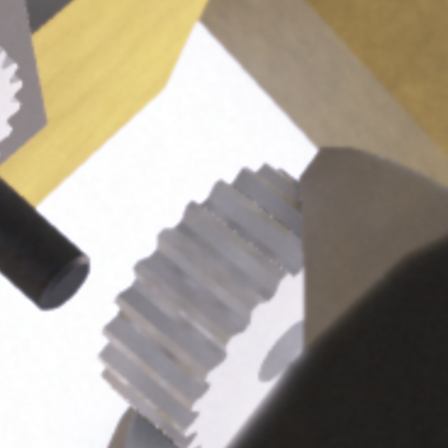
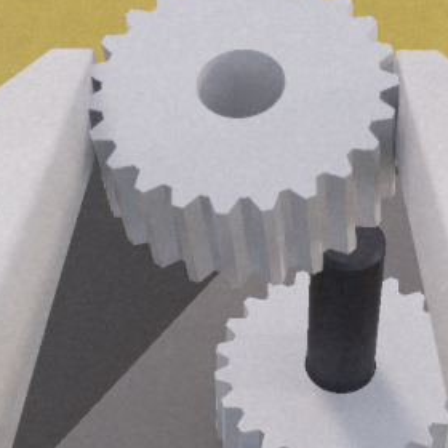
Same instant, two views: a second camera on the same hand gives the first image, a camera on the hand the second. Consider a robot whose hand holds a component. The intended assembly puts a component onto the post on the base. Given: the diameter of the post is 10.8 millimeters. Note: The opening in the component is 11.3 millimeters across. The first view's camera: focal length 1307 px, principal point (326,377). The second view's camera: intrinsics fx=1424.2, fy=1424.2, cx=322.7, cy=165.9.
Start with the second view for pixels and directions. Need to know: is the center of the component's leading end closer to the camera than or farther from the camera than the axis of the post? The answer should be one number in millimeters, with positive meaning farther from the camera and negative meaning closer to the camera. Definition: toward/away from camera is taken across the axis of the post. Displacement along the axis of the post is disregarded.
0.1
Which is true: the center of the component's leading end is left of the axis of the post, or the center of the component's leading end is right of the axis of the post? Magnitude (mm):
Left, 13.7 mm
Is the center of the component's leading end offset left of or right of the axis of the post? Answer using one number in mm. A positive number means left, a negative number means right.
13.7
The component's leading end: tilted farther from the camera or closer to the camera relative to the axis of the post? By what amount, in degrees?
Farther, 8°
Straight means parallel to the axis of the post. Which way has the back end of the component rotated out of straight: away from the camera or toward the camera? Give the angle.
Toward the camera, 8°
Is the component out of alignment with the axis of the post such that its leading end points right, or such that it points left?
Right
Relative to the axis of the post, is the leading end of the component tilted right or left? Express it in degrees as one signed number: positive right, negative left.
4
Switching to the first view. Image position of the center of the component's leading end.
(198,280)
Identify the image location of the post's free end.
(69,287)
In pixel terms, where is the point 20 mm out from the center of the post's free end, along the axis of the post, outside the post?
(168,376)
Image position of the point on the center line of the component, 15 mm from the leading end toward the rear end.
(276,343)
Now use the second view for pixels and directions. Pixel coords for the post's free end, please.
(348,238)
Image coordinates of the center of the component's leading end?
(251,162)
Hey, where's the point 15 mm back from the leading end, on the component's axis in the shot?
(241,92)
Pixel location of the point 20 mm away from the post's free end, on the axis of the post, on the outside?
(355,139)
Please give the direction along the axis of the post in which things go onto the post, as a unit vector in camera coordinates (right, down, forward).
[-0.03, 0.69, 0.72]
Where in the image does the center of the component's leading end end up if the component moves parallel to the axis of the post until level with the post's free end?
(252,235)
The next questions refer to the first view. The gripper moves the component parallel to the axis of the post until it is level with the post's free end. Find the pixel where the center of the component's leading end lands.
(122,213)
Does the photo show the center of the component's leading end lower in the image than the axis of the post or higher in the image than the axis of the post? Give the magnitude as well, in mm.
Higher, 13.1 mm
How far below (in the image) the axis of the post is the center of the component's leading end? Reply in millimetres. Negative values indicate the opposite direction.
-13.1
